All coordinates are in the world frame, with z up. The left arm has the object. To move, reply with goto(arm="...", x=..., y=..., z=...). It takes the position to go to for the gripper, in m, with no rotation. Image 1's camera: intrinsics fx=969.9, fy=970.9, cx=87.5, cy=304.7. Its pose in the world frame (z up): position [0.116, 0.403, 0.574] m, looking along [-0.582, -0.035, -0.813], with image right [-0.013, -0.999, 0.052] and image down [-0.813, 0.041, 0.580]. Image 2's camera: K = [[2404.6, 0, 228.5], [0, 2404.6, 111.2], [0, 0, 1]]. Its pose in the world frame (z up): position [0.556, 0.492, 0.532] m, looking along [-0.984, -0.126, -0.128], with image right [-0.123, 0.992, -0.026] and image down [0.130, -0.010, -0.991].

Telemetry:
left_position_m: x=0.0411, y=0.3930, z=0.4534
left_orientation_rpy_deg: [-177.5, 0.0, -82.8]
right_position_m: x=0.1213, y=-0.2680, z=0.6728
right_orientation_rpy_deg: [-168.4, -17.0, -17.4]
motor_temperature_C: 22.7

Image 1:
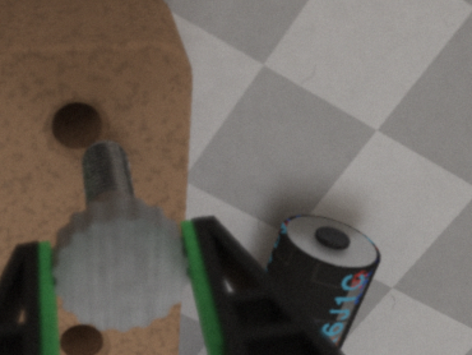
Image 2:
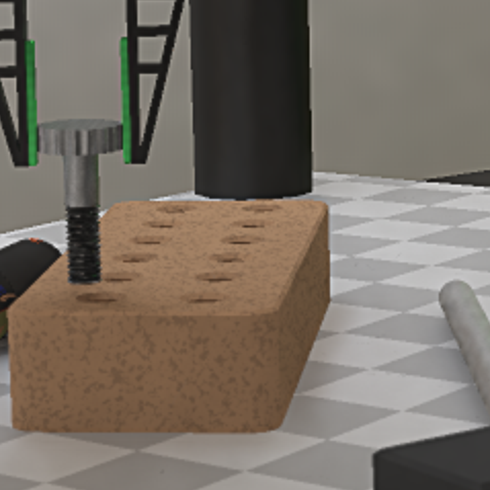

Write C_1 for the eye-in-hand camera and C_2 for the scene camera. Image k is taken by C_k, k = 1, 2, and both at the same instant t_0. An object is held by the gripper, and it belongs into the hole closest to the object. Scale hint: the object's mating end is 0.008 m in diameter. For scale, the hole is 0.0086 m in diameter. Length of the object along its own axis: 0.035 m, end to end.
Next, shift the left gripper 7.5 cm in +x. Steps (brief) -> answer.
Now at x=0.0411, y=0.3930, z=0.4534
Move by x=0.0750, y=0.0000, z=0.0000
x: 0.0411 + 0.0750 = 0.1161
y: 0.3930 + 0.0000 = 0.3930
z: 0.4534 + 0.0000 = 0.4534
Final answer: goto(arm="left", x=0.1161, y=0.3930, z=0.4534)
